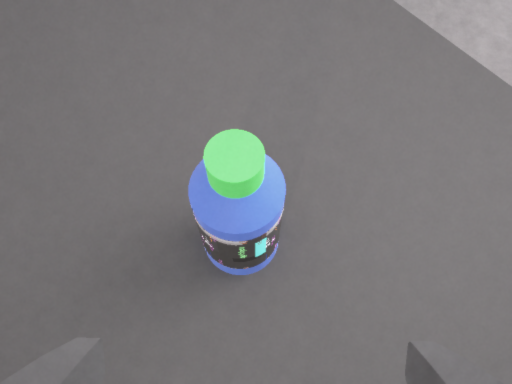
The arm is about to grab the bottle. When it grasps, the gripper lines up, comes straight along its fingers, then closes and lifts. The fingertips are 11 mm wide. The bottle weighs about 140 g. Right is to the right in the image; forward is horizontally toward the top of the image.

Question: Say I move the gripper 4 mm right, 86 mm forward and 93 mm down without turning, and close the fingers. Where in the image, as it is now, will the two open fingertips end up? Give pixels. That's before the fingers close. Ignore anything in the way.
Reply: (187, 204) and (336, 206)

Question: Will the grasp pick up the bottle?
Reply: Yes.

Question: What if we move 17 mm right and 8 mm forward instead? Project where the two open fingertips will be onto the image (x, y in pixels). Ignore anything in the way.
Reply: (169, 323) and (462, 326)

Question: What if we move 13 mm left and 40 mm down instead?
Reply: (103, 365) and (334, 368)

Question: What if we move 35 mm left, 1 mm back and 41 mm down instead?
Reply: (41, 369) and (272, 371)

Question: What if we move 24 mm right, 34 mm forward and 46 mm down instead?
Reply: (211, 276) and (416, 278)

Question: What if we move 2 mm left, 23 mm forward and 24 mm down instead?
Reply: (131, 289) and (369, 291)

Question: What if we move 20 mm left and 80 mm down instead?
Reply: (114, 372) and (302, 374)
